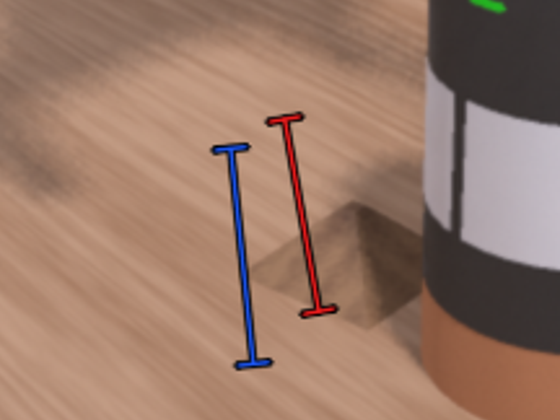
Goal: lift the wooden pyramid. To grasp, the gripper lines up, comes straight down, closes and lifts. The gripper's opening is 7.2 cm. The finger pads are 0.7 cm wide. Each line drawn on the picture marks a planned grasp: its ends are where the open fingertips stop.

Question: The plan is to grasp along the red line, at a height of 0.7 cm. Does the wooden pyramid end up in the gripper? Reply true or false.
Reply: false
